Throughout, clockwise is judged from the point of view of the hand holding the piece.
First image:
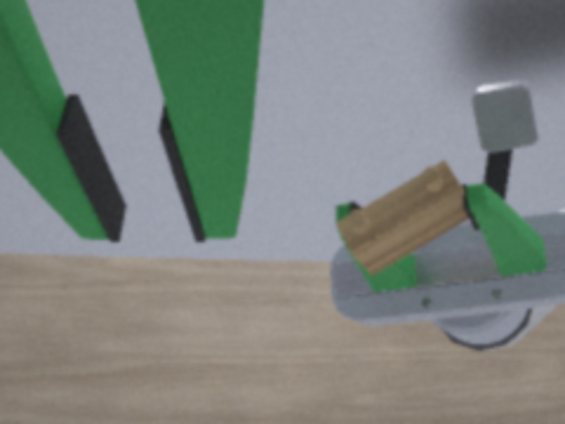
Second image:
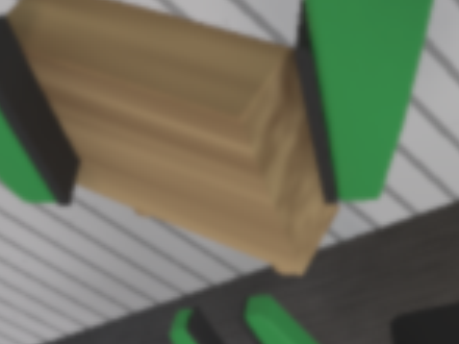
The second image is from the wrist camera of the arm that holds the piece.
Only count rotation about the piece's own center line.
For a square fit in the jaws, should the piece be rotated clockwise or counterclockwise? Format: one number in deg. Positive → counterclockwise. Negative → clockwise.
25
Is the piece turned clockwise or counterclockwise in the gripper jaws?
clockwise
